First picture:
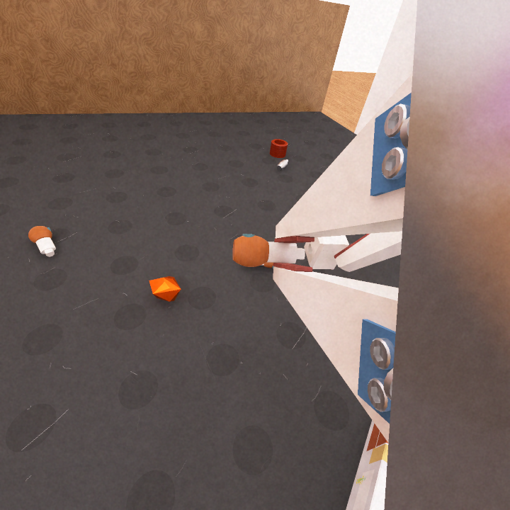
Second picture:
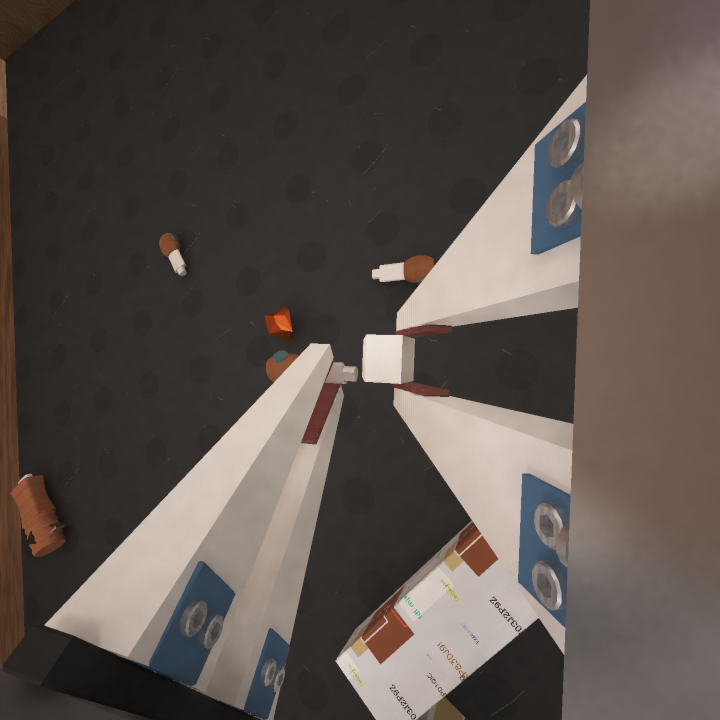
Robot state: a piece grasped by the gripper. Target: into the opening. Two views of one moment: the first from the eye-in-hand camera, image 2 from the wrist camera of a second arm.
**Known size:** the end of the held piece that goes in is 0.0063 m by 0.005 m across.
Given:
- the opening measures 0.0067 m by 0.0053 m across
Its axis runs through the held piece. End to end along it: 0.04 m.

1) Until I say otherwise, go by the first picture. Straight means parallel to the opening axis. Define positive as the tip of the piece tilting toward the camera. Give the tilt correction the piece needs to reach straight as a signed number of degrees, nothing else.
2
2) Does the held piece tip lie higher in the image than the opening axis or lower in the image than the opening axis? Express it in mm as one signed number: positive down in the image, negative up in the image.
3.1
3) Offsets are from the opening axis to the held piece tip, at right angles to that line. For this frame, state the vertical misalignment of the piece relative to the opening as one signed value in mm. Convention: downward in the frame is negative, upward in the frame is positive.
-3.1 mm
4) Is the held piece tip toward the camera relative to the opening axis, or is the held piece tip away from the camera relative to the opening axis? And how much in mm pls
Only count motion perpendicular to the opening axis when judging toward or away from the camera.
5.9 mm toward
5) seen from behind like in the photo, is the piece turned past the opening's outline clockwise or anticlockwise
clockwise
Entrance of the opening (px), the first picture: (310, 248)
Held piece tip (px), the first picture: (303, 254)
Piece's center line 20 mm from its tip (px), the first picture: (270, 252)
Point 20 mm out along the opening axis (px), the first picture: (277, 248)
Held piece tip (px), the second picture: (355, 374)
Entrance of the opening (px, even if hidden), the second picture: (372, 359)
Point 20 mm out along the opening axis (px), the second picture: (329, 358)
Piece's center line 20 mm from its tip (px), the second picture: (312, 371)
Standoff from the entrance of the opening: 6.3 mm
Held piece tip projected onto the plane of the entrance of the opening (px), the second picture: (369, 374)
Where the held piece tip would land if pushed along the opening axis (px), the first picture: (314, 254)
